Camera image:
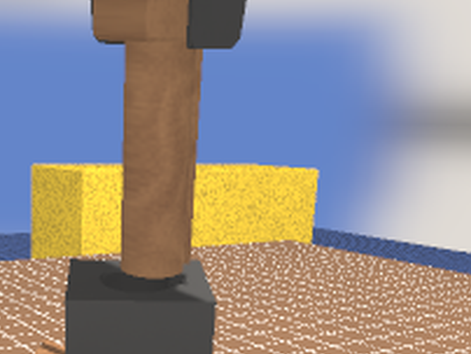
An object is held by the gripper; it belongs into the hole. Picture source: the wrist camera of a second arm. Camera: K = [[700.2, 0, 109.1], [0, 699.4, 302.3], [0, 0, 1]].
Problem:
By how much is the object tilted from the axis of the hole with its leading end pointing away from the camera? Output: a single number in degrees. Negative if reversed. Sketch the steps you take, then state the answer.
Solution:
If it were straight, the object would be seen about 71° from end-on
It's seen about 71° from end-on
Its rear end leans 71 - 71 = 0°
Answer: 0

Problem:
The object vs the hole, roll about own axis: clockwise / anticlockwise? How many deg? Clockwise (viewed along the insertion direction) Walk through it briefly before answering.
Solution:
Across its leading end, its midline runs from [120, 273] to [181, 262]
Matched to the hole, that would run from [115, 267] to [188, 267]
So it's rolled about 29° anticlockwise
Answer: Anticlockwise, 29 degrees

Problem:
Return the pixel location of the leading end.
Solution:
[151, 267]

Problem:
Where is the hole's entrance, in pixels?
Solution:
[137, 278]

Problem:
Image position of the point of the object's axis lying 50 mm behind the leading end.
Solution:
[160, 50]

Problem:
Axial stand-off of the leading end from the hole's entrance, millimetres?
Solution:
3.3 mm

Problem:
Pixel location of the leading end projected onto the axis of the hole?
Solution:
[138, 266]

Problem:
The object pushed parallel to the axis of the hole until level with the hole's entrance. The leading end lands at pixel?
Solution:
[151, 280]
